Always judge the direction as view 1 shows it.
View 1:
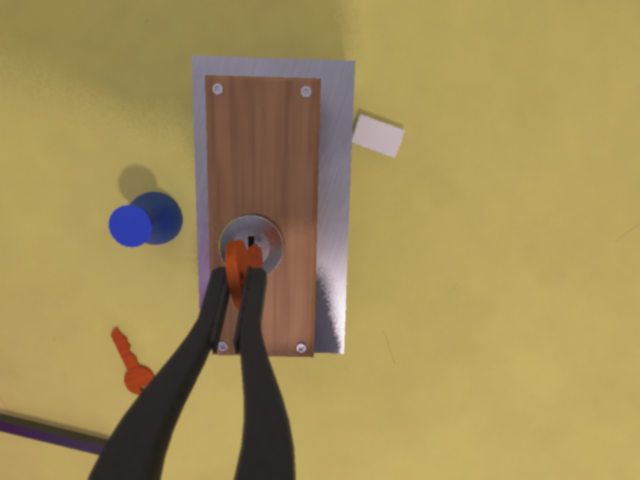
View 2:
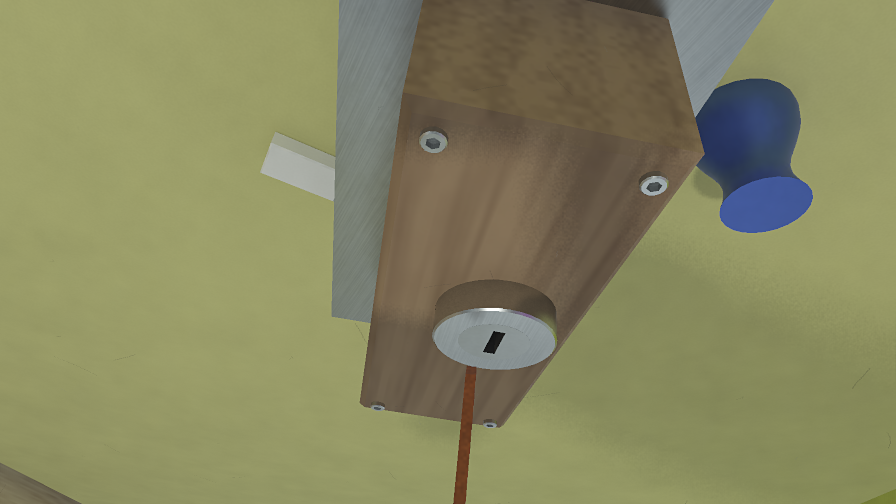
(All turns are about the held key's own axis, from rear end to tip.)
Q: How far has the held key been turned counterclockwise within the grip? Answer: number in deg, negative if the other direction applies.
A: 11
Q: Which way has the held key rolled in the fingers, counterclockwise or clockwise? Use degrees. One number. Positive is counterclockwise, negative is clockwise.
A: 11
